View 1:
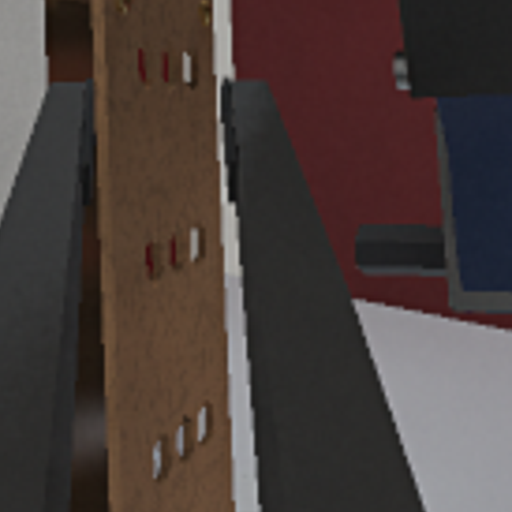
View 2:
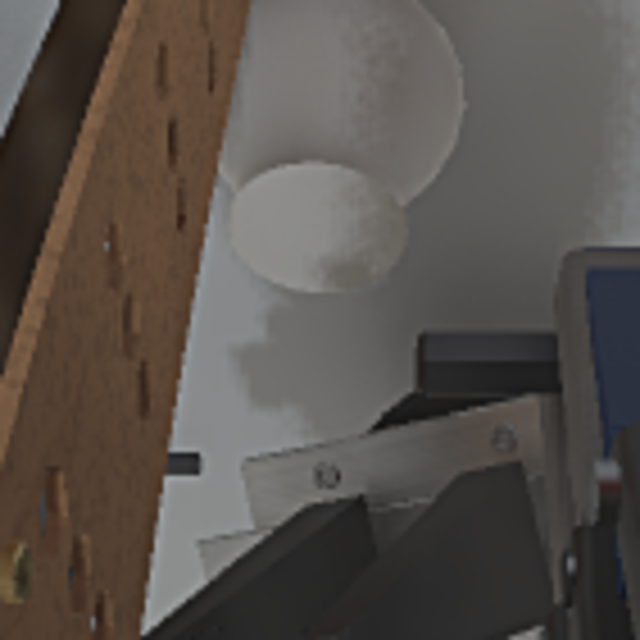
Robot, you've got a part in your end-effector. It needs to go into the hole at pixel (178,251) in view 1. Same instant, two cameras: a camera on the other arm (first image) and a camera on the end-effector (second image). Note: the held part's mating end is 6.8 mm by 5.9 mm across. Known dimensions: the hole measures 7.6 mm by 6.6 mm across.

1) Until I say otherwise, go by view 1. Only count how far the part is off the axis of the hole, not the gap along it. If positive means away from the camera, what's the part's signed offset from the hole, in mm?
-3 mm
